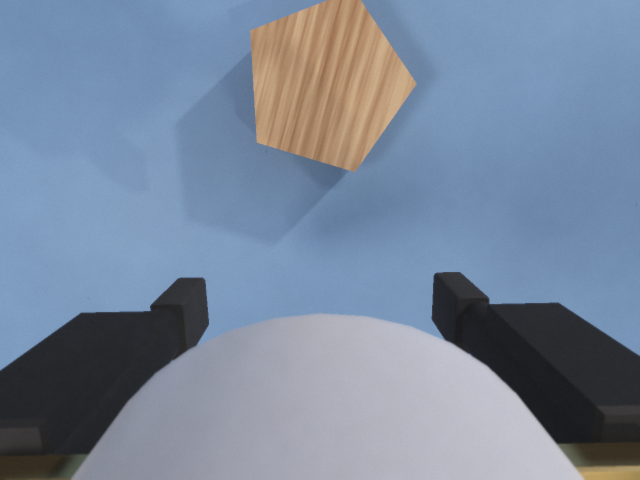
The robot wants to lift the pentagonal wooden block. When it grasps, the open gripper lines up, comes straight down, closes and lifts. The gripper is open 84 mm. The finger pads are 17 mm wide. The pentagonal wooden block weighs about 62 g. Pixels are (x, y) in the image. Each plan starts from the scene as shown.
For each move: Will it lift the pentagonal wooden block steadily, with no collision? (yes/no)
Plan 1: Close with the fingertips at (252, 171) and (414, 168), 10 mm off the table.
no
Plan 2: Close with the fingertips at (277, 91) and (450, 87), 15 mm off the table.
no
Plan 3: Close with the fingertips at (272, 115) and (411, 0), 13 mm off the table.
no
